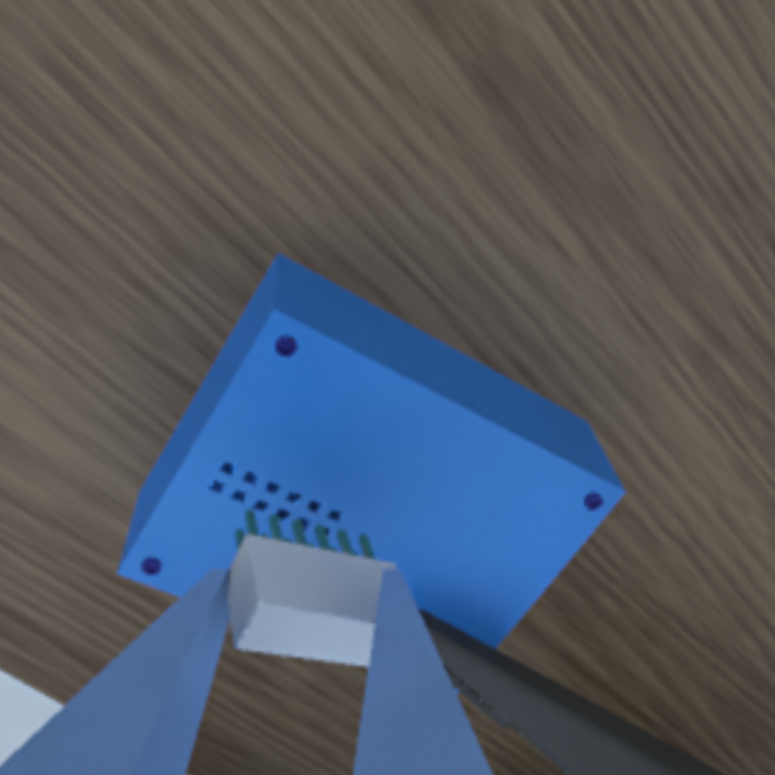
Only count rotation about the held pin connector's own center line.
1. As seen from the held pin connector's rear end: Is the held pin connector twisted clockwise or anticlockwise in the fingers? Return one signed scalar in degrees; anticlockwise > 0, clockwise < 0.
-29
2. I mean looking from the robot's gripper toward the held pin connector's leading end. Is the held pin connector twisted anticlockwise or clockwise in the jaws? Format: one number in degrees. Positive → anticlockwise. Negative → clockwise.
-29
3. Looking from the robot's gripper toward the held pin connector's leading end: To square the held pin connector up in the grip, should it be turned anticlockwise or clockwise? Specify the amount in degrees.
29° anticlockwise
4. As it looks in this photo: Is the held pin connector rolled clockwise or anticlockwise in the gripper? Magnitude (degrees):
29° clockwise
